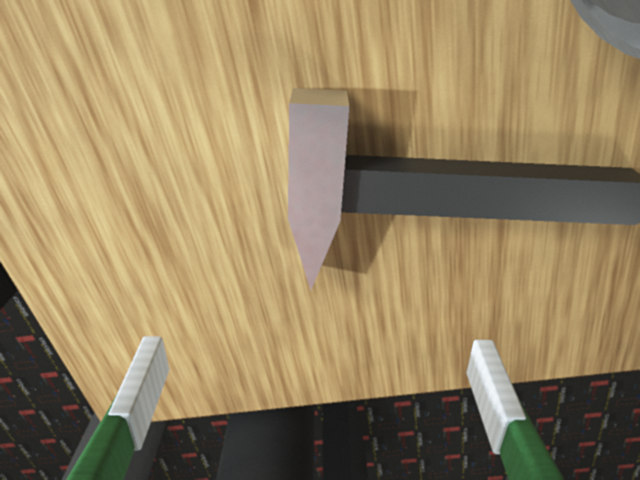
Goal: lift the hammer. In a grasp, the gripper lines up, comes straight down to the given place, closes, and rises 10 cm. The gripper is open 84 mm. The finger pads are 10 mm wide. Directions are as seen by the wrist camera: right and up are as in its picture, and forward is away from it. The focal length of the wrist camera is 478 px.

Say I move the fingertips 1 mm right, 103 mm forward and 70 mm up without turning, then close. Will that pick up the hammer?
No

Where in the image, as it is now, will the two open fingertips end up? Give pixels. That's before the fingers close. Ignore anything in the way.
[234, 162] and [405, 164]

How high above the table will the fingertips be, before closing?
31 mm

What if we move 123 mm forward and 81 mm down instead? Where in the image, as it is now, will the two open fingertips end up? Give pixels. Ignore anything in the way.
[240, 449] and [397, 451]

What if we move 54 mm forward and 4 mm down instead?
[211, 330] and [426, 332]

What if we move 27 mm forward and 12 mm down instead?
[192, 368] and [444, 371]

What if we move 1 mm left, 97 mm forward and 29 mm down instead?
[230, 365] and [405, 367]

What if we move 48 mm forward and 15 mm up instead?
[207, 284] and [430, 286]

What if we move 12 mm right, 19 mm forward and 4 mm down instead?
[225, 350] and [489, 352]
